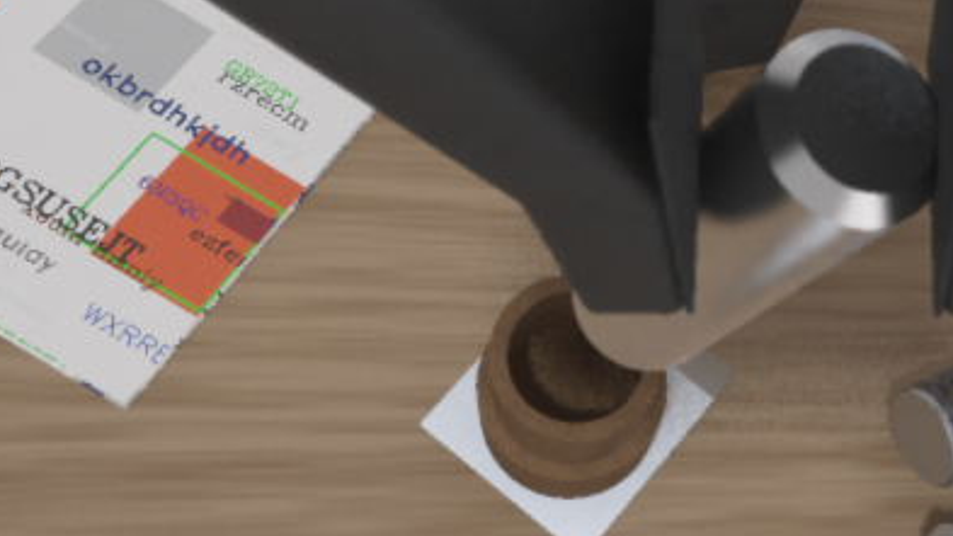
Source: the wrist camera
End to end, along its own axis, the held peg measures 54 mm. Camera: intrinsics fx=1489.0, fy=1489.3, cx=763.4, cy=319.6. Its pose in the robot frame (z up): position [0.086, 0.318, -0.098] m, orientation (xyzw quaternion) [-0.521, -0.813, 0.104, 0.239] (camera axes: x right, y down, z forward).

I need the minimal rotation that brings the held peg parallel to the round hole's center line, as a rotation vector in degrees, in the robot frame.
[13, 6, -2]
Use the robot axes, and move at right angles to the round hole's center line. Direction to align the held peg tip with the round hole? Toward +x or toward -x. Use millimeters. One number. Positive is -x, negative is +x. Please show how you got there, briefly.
Move to the right ≈ -6.1 mm, along [-0.38, 0.92, 0.14]
Move toward the bottom of the picture ≈ 0.8 mm, along [0.90, 0.40, -0.17]
x: -6.1 × -0.38 + 0.8 × 0.9 = 3.0 mm
Answer: -3.0
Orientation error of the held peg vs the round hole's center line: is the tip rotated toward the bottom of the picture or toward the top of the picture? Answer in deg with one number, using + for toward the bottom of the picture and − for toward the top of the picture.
0
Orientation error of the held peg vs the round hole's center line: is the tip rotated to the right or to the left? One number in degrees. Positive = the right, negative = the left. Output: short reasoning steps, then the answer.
Tip at [639, 301]
50 mm back along its center line: [844, 135]
If it were straight, that would be at [686, 117]
The difference has a component of 161.6 px to the right
At about 13.14 px/mm, that's 161.6 / 13.14 = 12.3 mm
Its tail end leans asin(12.3 / 50) = 14° that way, so its tip points to the left
Answer: -14
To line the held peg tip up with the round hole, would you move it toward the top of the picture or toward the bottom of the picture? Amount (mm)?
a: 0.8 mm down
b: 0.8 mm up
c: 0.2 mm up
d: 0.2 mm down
a
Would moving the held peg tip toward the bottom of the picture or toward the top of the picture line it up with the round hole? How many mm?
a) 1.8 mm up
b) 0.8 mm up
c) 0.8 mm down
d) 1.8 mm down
c
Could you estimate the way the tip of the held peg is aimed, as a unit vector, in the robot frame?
[-0.12, -0.17, -0.98]
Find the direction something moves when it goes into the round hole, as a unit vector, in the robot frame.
[-0.21, 0.06, -0.98]
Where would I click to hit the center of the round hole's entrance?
[576, 356]
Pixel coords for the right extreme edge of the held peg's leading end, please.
[692, 307]
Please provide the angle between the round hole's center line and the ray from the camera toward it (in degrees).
14
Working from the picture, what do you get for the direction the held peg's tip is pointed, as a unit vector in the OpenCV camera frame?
[-0.39, 0.24, 0.89]
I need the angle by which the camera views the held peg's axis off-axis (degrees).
24
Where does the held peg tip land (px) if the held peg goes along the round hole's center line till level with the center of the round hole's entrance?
[627, 351]
